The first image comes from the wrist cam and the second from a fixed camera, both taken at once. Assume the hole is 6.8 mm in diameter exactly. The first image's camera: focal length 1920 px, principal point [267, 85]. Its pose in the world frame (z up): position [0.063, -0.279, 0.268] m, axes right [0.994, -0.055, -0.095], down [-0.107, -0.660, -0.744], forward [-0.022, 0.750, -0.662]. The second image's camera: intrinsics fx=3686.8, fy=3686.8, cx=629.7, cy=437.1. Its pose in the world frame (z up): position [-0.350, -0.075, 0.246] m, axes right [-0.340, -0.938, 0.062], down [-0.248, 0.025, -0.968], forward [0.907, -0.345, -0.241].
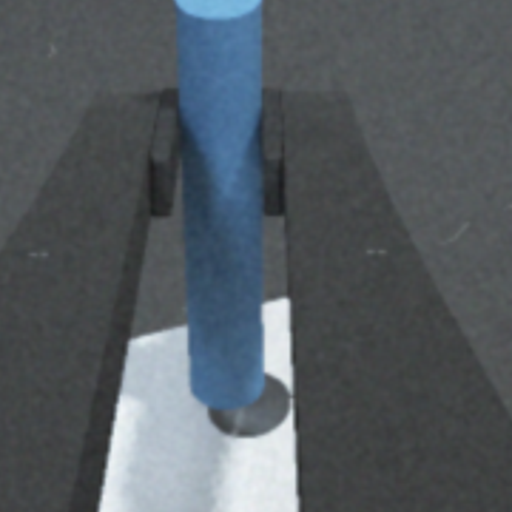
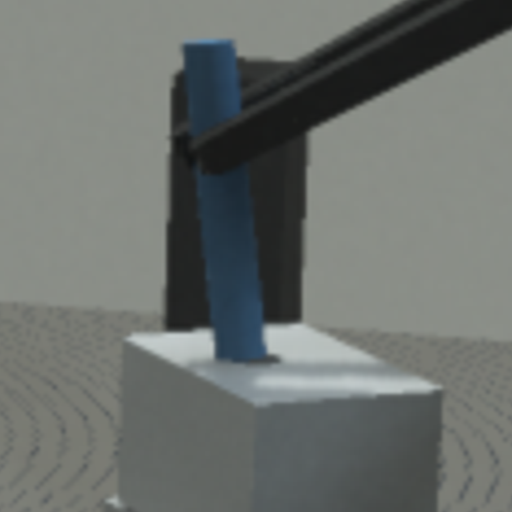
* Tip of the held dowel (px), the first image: [226, 383]
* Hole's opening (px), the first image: [249, 404]
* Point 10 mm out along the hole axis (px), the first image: [236, 320]
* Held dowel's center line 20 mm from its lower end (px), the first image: [222, 184]
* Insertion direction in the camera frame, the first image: [0.10, 0.74, 0.66]
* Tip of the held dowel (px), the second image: [241, 356]
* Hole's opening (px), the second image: [252, 358]
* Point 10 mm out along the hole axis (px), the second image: [256, 274]
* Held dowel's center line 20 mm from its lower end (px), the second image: [223, 185]
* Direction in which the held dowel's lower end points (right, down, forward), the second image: [0.08, 0.98, 0.19]
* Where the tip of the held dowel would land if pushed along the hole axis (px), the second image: [240, 361]
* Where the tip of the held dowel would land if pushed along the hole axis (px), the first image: [227, 388]
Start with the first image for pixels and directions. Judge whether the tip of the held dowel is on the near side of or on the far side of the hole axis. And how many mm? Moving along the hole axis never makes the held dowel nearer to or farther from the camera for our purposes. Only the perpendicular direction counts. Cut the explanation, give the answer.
2.0 mm to the far side
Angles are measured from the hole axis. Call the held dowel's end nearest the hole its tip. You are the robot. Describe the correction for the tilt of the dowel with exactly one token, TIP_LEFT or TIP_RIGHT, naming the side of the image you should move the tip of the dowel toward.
TIP_RIGHT
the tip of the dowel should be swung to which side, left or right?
right
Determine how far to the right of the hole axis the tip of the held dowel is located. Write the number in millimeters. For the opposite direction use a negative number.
-1.5
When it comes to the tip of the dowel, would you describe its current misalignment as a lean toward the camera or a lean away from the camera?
Toward
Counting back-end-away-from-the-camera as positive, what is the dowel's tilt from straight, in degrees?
6 degrees
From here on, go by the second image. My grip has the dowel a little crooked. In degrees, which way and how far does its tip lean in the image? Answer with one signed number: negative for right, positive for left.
-8°
